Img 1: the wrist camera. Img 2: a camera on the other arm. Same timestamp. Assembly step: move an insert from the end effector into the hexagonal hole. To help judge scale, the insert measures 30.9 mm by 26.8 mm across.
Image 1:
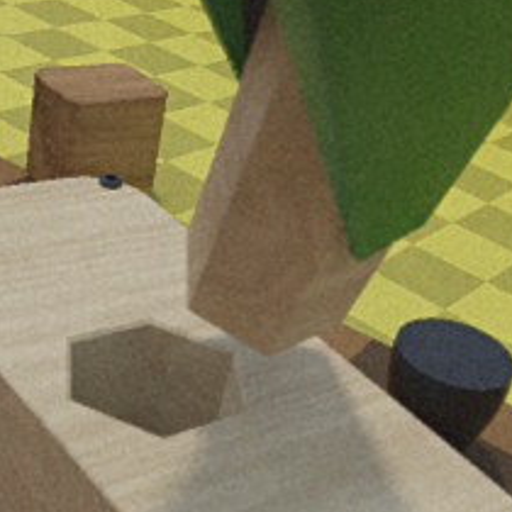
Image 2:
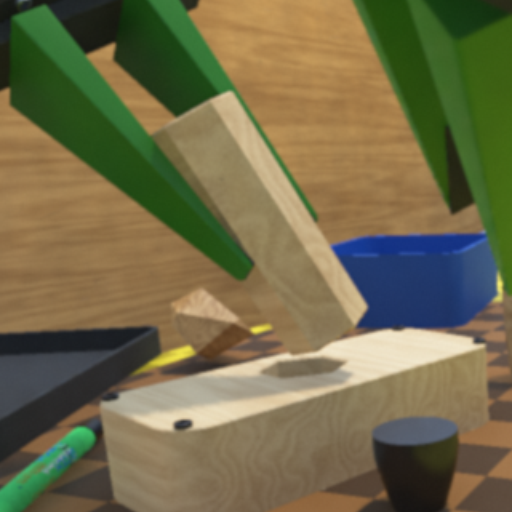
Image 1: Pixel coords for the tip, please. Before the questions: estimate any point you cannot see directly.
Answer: x=263, y=280

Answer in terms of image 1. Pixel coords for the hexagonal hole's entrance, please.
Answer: x=156, y=373

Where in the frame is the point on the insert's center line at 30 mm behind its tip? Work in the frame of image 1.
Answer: x=313, y=177

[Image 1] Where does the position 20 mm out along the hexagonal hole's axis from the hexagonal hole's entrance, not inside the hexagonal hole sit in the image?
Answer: x=174, y=272

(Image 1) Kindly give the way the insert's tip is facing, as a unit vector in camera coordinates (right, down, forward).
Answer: [-0.28, 0.48, 0.83]

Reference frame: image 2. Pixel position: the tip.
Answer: x=330, y=332

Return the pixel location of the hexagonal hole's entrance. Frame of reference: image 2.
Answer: x=302, y=366

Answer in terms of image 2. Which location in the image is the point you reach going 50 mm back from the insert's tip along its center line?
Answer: x=246, y=205

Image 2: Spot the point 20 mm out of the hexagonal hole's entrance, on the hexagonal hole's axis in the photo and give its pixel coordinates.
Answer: x=297, y=312

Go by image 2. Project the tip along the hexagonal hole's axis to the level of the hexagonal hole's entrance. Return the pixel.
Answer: x=334, y=374

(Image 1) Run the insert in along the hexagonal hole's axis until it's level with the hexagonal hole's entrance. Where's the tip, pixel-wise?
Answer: x=246, y=350

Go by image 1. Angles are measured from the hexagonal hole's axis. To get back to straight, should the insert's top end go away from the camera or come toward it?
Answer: Away

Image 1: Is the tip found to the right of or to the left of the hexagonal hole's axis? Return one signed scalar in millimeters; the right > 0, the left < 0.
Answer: +14.5

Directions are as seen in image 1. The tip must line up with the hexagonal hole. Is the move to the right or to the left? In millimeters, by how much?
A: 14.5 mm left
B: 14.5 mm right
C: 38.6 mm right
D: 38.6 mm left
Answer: A

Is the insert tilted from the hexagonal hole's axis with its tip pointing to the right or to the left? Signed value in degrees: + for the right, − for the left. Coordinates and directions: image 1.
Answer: -6

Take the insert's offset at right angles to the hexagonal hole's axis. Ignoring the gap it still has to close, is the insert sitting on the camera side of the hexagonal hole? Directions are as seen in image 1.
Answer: No

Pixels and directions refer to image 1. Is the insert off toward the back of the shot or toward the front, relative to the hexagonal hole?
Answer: Toward the back
